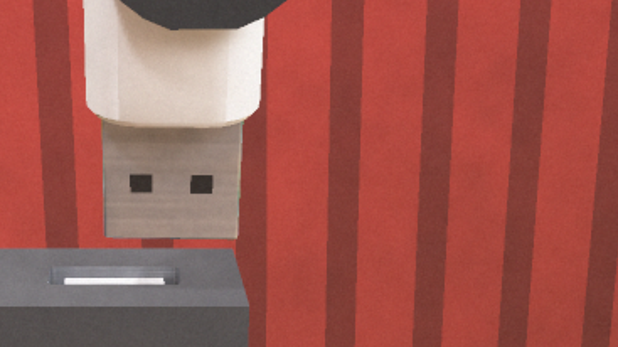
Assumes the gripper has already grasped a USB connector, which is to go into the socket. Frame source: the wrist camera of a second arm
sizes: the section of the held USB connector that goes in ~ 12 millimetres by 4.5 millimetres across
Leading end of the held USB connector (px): [170, 227]
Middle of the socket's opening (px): [114, 275]
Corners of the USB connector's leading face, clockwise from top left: [106, 214], [236, 216], [237, 241], [103, 239]
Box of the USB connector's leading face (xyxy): [103, 214, 237, 241]
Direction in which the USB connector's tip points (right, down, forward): [0.01, 0.86, 0.52]
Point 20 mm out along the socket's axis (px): [114, 69]
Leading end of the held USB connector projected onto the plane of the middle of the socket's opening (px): [169, 293]
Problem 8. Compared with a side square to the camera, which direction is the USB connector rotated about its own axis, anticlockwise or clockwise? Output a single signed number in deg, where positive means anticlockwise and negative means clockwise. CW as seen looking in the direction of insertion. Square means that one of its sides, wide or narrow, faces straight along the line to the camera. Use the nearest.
0
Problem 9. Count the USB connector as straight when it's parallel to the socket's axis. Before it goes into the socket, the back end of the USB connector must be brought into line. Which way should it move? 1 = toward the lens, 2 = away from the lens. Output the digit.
2
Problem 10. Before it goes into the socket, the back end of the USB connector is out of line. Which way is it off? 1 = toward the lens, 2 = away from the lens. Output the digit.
1
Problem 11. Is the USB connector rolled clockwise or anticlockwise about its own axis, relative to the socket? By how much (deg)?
Clockwise, 3°
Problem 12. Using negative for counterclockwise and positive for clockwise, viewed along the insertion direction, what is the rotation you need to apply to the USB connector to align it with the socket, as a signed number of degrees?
-3°
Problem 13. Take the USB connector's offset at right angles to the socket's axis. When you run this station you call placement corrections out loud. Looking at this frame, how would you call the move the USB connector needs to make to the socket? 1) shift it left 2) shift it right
1
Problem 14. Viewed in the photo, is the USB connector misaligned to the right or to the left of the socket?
Right
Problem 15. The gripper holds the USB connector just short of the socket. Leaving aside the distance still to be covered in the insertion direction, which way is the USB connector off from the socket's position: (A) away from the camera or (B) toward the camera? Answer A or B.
B
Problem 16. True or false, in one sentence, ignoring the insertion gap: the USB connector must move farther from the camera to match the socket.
True, it must move farther from the camera.
